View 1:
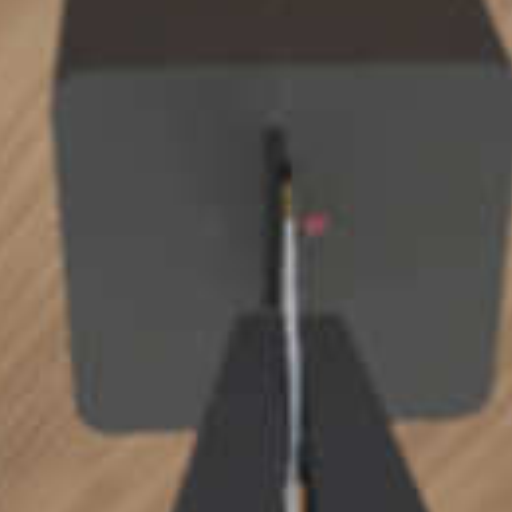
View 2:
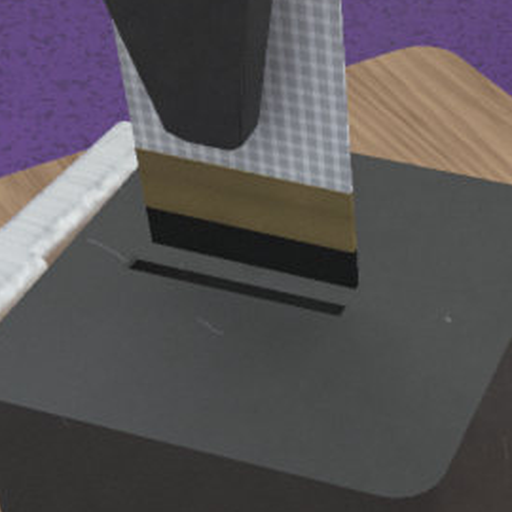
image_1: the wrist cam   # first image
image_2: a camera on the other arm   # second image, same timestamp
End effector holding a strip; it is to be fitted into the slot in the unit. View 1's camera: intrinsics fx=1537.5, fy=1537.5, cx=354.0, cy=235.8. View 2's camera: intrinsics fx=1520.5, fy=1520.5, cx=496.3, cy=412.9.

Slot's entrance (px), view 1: (273, 223)
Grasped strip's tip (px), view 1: (285, 248)
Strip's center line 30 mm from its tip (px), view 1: (293, 467)
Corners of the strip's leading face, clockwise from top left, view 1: (282, 161), (290, 161), (288, 329), (280, 329)
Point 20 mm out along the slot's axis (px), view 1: (289, 353)
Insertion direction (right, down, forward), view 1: [-0.11, -0.54, 0.83]
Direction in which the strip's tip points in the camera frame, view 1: [-0.06, -0.55, 0.83]
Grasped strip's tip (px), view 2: (254, 263)
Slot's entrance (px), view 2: (235, 284)
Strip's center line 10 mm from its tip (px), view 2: (242, 168)
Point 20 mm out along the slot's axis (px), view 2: (212, 79)
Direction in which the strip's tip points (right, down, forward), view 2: [-0.02, 0.70, 0.72]
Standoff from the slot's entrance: 2.0 mm
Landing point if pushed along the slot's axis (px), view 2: (256, 281)
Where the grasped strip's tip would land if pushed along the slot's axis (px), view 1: (284, 236)

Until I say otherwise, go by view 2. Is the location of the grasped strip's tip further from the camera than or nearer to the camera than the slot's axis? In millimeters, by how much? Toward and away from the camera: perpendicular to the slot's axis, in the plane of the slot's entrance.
Further, 0.2 mm

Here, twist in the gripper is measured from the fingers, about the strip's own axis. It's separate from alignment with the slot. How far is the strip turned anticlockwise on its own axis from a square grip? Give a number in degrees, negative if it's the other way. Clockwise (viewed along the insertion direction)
0

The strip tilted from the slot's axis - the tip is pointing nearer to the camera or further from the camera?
Further

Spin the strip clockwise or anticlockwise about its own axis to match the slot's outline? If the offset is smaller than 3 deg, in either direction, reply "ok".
ok

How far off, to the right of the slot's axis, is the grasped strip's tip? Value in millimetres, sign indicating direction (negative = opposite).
1.7

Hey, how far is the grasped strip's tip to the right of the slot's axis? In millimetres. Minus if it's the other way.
1.7

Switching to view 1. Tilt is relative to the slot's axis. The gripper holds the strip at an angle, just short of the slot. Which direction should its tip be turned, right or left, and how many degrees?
Left, 3 degrees

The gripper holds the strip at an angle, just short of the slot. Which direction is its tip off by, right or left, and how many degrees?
Right, 3 degrees
